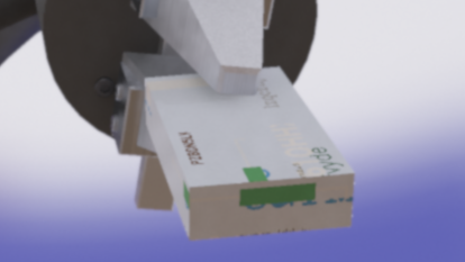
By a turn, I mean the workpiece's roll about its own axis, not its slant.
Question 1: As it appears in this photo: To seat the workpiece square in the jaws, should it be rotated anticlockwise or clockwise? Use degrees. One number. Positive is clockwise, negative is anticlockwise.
+10

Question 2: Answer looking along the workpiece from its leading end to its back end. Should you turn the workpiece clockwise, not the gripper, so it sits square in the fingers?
Yes
